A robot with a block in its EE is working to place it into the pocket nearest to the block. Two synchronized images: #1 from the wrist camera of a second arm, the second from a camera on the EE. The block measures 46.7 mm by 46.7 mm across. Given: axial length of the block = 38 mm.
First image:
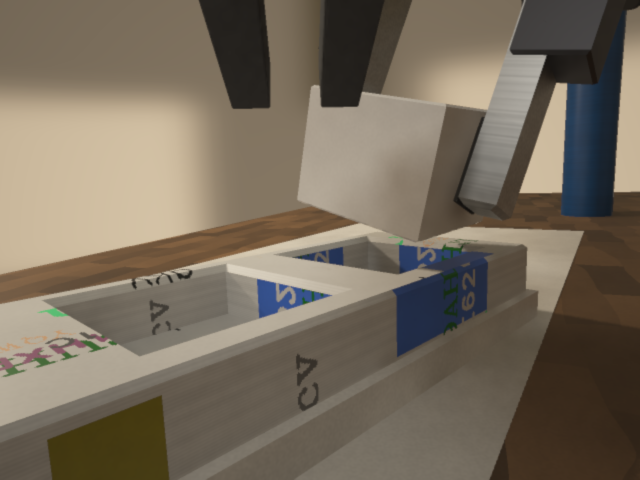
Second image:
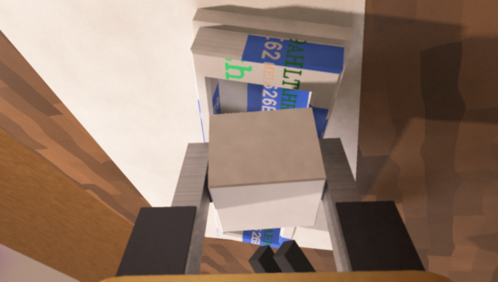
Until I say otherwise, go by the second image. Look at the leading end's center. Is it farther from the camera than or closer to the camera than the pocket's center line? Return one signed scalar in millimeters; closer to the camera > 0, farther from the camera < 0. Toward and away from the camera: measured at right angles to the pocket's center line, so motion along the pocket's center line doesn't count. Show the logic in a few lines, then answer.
The second image: leading end at (261, 140), pocket at (257, 120)
The first image: leading end at (391, 212), pocket at (379, 250)
Let g be the gap along the axis, d the offset away from the second image's camera, and s the offset to the right in the second image
s ≈ 4.2 mm
In the second image it looks 9.3 mm out along the axis: 0.78 g + 0.63 d - 0.01 s = 9.3
In the first image it looks 13.3 mm out along the axis: 0.98 g - 0.13 d - 0.12 s = 13.3
Solving: g = 13.8 mm, d = -2.2 mm
Answer: 2.2
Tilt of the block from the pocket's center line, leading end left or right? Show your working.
Leading end at (261, 140)
30 mm back along its center line: (266, 193)
If it were straight, that would be at (250, 191)
The difference has a component of 15.5 px right
At about 2.18 px/mm, that's 15.5 / 2.18 = 7.1 mm
Its back end leans asin(7.1 / 30) = 14° that way, so its leading end points left
Answer: left
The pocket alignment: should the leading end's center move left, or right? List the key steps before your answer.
Leading end at (261, 140), pocket at (257, 120)
Gap along the axis ≈ 13.7 mm
Pushed straight in, it lands at (265, 119)
Its miss has a component of 7.8 px right
Scale that way ≈ 1.88 px/mm
Offset = 7.8 / 1.88 = 4.1 mm
Answer: left
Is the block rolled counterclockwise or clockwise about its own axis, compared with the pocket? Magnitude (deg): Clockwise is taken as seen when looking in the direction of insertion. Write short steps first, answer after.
Across its leading end, its midline runs from (217, 143) to (306, 136)
Matched to the pocket, that would run from (216, 141) to (305, 138)
So it's rolled about 4° counterclockwise
Answer: 4° counterclockwise
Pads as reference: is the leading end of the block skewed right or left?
left
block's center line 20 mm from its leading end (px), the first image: (402, 155)
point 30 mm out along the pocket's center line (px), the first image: (377, 165)
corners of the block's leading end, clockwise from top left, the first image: (299, 201), (374, 191), (479, 222), (416, 242)
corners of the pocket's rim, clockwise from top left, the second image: (208, 80), (311, 94), (298, 153), (215, 140)
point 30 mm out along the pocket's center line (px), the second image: (247, 167)
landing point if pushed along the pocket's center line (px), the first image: (391, 251)
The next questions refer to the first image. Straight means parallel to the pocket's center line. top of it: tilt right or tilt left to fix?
left
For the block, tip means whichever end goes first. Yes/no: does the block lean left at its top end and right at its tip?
no
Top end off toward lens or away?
toward
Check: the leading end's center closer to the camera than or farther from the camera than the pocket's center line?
closer
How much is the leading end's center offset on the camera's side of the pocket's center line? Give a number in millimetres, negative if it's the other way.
1.2
